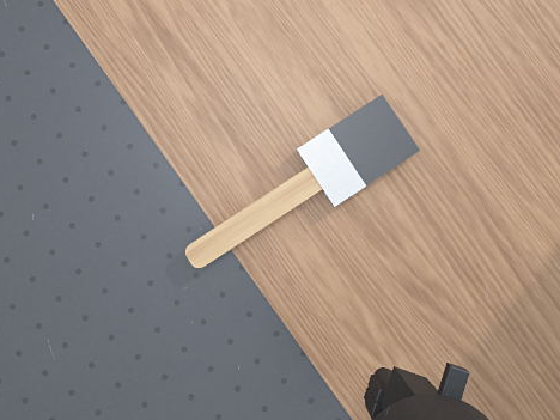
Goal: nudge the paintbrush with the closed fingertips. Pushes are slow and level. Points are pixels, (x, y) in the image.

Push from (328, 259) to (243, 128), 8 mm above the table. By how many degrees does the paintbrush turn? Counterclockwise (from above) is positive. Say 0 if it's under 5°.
-51
